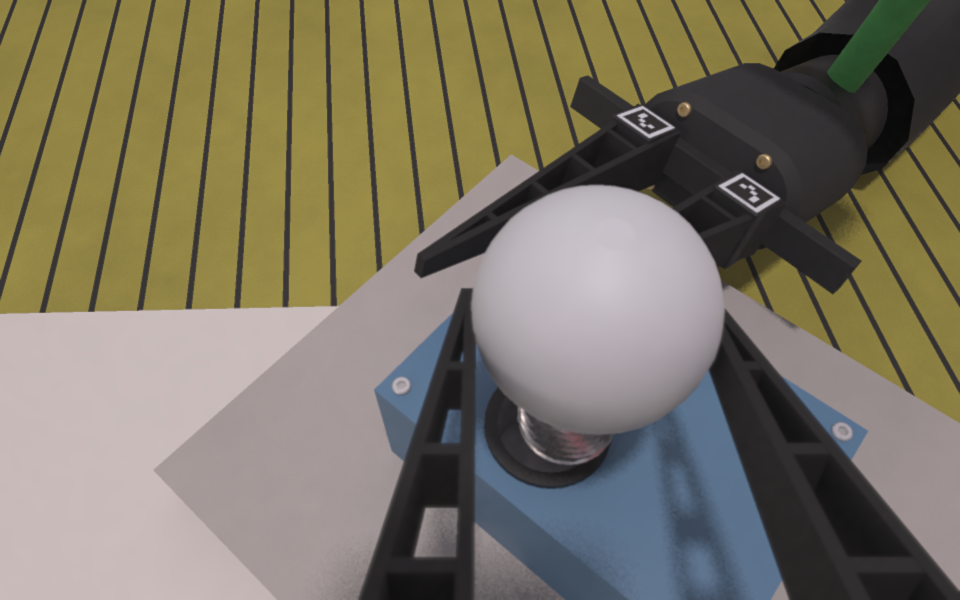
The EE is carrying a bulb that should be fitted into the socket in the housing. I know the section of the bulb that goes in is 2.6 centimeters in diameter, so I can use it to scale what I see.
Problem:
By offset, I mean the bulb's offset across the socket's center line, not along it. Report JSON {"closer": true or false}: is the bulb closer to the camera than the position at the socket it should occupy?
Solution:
{"closer": false}

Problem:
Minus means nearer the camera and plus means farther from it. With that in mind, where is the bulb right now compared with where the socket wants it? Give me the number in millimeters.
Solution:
+1 mm

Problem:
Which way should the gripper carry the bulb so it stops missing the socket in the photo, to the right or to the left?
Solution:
It should carry it to the left.
